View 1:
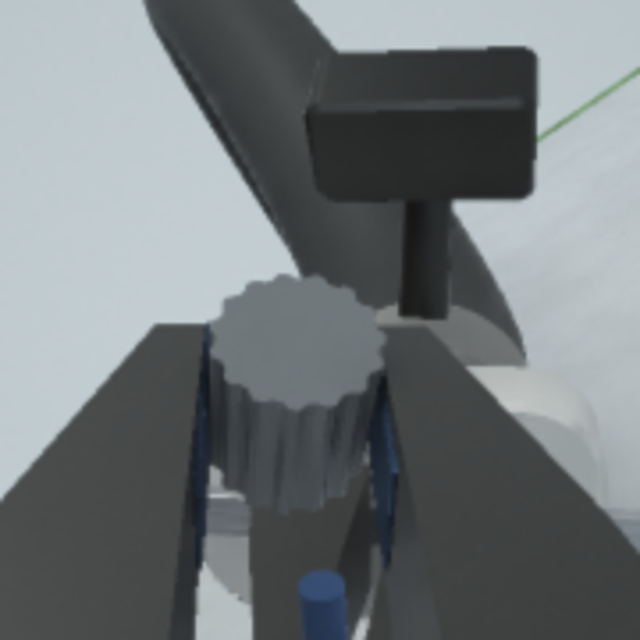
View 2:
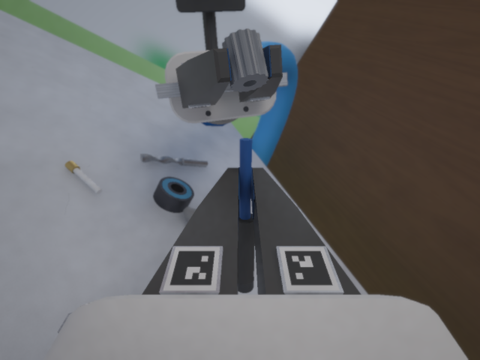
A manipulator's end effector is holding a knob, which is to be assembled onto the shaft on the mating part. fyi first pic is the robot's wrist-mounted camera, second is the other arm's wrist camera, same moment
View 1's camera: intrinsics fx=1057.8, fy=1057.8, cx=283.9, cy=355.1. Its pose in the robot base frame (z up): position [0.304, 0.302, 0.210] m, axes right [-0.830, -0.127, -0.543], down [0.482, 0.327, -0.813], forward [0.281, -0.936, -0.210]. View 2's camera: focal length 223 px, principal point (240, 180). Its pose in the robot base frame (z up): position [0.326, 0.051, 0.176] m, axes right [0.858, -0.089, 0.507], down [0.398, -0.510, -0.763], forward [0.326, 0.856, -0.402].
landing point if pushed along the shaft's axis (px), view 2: (249, 137)
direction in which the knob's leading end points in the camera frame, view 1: [-0.06, 0.63, 0.77]
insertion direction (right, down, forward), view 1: [0.08, 0.88, 0.47]
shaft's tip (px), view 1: (321, 585)
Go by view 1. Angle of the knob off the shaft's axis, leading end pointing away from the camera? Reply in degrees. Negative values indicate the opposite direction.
23
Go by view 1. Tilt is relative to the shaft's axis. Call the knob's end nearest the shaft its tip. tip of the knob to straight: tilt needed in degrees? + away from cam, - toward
-23°
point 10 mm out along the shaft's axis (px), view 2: (246, 120)
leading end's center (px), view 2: (249, 83)
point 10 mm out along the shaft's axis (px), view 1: (317, 531)
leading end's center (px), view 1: (286, 446)
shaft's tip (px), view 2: (245, 139)
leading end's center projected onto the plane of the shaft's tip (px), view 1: (301, 611)
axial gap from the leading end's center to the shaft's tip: 28.1 mm
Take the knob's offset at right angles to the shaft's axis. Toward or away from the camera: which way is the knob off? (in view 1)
Toward the camera
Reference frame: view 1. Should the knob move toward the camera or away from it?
away
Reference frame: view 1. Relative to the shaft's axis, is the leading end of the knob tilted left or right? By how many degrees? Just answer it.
left, 7°
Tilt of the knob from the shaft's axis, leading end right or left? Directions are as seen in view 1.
left
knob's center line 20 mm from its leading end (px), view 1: (296, 349)
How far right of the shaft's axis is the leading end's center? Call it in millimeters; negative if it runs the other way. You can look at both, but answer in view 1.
-3.2
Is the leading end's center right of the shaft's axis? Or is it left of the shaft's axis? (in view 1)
left
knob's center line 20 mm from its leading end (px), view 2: (241, 46)
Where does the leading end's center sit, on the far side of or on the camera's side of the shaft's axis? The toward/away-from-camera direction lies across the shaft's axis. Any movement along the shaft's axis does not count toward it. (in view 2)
far side
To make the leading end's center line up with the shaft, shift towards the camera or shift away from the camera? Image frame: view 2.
towards
